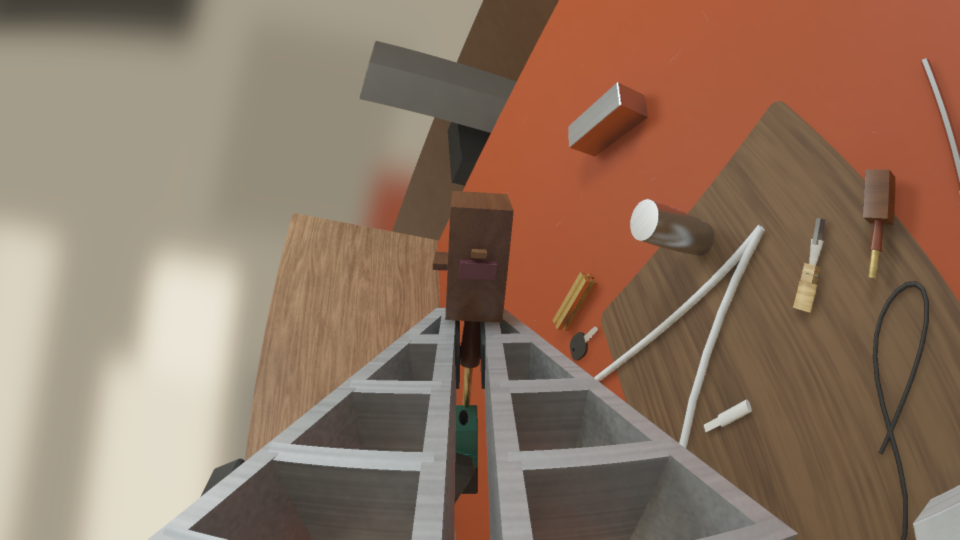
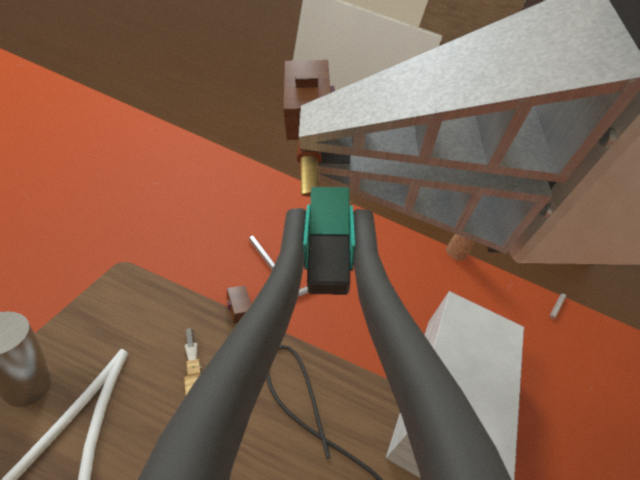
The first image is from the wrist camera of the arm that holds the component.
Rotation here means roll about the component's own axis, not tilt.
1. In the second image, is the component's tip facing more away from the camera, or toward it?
toward
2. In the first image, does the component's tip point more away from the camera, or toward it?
away
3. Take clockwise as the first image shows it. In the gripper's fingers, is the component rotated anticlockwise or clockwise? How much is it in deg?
anticlockwise, 0.1 degrees
